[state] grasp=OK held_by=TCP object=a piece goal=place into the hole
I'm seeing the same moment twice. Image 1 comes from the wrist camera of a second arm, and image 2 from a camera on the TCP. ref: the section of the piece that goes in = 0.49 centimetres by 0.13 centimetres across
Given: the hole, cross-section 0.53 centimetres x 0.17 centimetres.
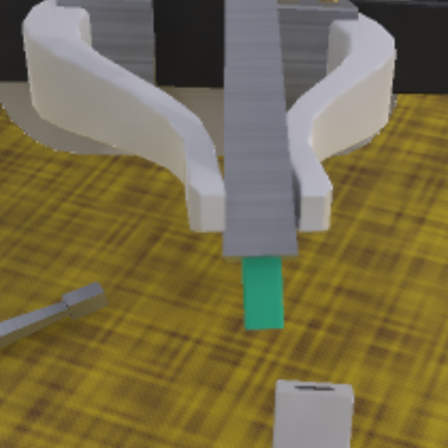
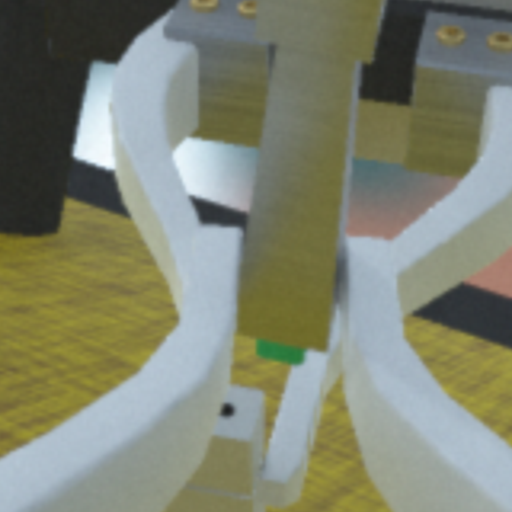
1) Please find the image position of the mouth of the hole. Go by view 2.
(209,407)

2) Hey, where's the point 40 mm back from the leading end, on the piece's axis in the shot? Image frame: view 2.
(312,100)

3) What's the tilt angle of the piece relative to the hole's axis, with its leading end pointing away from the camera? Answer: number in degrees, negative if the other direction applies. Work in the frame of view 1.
-11.8

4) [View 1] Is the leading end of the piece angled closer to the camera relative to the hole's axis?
Yes

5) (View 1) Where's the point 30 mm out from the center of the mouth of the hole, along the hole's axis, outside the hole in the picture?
(332,143)

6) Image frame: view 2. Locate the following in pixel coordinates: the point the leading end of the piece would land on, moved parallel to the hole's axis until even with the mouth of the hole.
(280,404)

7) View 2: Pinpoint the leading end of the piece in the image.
(280,356)

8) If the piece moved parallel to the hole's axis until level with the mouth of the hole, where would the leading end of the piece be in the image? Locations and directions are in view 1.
(261,388)

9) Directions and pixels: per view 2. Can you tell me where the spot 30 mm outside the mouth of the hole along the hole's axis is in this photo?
(196,190)

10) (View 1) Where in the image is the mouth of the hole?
(314,388)

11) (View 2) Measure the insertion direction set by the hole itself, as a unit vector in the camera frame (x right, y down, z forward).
[-0.03, 0.73, 0.68]

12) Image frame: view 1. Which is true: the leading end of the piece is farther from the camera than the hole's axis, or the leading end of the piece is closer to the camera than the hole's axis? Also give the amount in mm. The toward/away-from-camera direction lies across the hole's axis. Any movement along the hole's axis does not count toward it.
Closer, 1.9 mm

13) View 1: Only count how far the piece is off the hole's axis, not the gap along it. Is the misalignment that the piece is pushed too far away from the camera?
No

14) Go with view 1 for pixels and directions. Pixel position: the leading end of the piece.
(264,329)

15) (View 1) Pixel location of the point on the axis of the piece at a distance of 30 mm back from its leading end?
(254,78)

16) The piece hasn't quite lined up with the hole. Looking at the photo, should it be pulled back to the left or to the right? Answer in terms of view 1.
It should be pulled back to the right.

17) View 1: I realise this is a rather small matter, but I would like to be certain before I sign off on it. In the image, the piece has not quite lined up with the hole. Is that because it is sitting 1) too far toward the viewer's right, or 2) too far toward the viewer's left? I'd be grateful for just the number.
2

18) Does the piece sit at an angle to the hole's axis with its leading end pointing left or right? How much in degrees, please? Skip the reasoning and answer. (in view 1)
Right, 5.7 degrees

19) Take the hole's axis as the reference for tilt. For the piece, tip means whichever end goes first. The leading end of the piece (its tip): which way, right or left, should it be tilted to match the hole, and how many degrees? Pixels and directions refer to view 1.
Left, 5.7°
